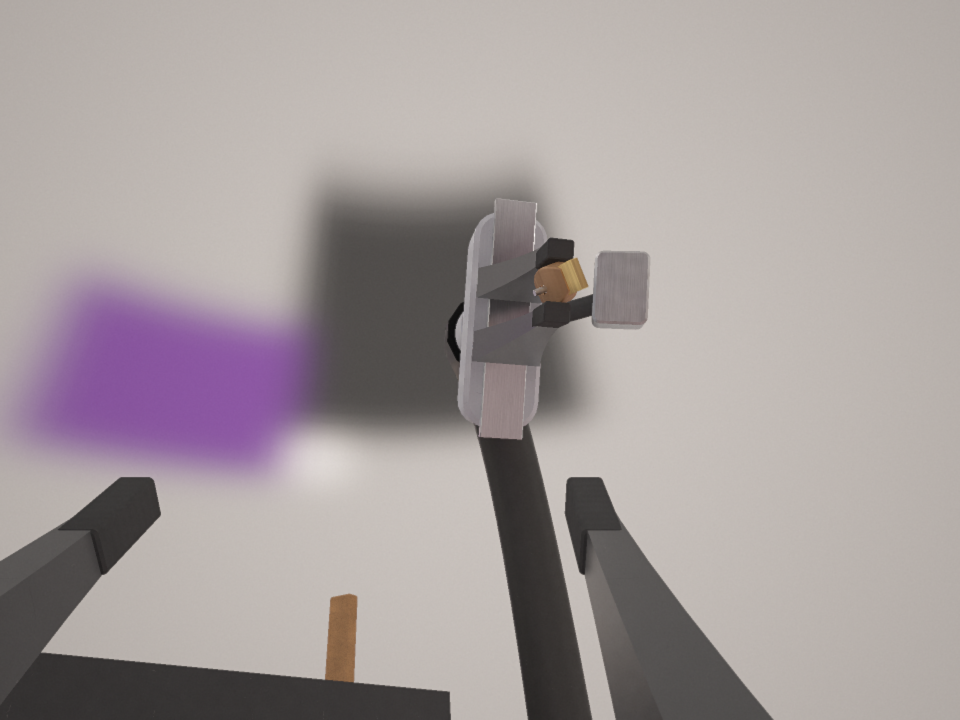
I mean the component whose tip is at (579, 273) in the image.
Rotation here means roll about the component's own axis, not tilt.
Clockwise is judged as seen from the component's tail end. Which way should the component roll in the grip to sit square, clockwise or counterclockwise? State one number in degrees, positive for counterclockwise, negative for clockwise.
+27
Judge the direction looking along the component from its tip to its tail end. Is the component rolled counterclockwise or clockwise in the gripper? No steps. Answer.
counterclockwise
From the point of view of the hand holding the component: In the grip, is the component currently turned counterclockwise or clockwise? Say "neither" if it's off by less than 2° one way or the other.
clockwise
